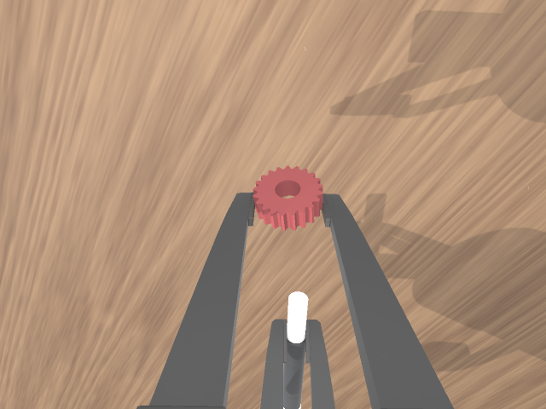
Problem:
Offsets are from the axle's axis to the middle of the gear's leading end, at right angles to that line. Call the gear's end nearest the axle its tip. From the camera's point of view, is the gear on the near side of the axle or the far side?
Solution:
The far side.
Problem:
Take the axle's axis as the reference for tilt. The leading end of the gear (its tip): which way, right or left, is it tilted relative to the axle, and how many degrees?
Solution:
Right, 5°
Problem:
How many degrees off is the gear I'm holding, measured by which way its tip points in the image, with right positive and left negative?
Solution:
5°
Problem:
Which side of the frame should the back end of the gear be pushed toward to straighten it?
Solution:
Right
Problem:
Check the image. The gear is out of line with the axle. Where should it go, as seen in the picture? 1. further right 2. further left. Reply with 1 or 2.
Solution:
1
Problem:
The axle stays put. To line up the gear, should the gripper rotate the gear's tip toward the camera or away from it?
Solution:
Rotate the tip 17° toward the camera.
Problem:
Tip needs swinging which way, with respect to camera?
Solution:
Toward the camera.
